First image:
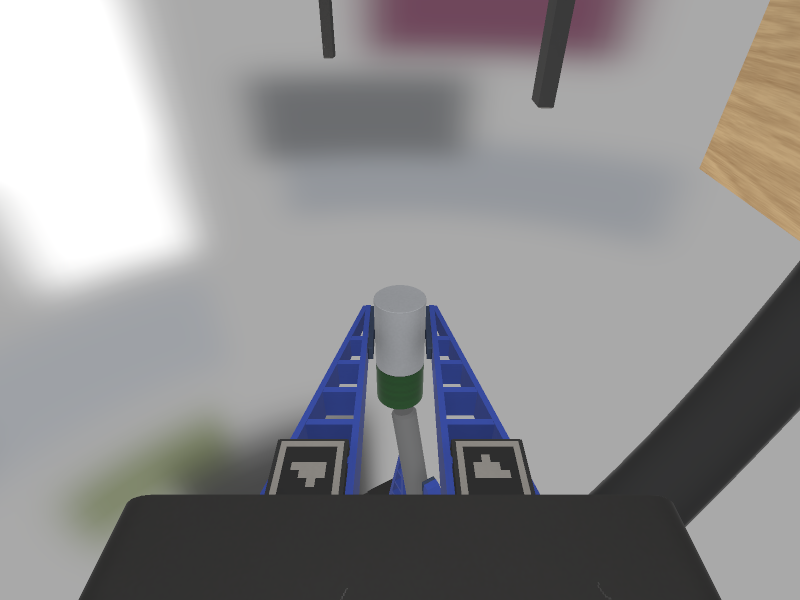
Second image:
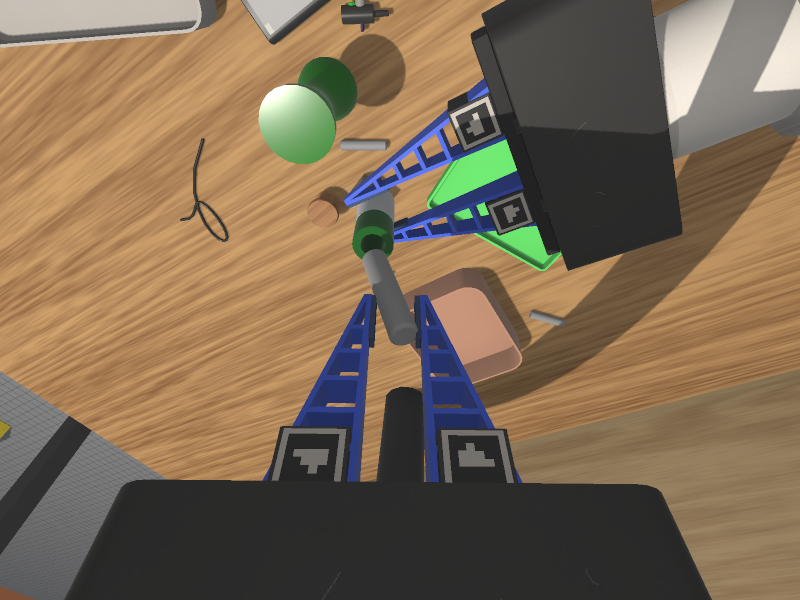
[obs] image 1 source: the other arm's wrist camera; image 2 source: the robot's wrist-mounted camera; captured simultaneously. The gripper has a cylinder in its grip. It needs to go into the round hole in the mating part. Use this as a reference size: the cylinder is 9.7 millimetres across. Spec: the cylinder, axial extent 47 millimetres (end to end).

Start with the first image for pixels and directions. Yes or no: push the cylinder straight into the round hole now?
No. Swing the cylinder's back end 9 degrees left and 12 degrees to the far side, pivoting on its leading end. Shift the cylinder 1.4 mm left. Then guide it straight in.
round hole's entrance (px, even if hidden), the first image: [400, 393]
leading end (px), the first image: [403, 409]
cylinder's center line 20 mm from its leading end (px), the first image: [410, 451]
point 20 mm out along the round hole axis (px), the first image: [400, 429]
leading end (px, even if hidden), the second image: [373, 258]
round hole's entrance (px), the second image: [372, 245]
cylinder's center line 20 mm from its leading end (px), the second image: [385, 287]
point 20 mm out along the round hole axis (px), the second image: [370, 271]
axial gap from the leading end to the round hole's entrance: 8.5 mm
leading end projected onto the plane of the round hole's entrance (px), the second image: [374, 247]
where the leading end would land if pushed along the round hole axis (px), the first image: [403, 393]
